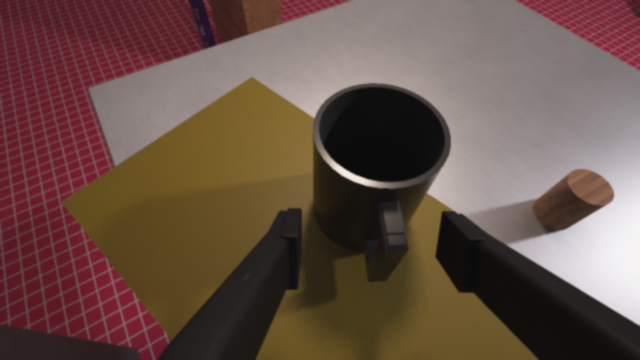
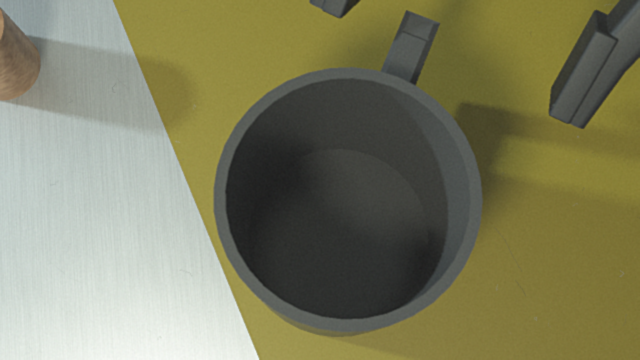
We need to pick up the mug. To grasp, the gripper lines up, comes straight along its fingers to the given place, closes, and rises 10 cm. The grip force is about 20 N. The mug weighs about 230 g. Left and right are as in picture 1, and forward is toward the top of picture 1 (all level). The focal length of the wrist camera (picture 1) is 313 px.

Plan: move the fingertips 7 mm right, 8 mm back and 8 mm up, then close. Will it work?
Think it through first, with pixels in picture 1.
Open fingertips: [315, 242] and [462, 244]
Their height above the table: 88 mm
Way in: clear.
Between the pads: nothing. They close 5 mm short of it.
Answer: No.

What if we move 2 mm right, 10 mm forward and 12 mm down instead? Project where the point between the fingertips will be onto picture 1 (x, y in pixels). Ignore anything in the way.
[368, 224]

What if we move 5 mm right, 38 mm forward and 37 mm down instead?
[364, 202]

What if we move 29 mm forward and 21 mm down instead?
[360, 202]

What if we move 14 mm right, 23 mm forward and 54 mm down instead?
[374, 233]

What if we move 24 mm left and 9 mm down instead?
[322, 239]

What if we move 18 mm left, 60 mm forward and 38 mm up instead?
[335, 95]

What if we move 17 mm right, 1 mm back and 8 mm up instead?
[407, 229]

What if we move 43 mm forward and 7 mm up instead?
[365, 158]
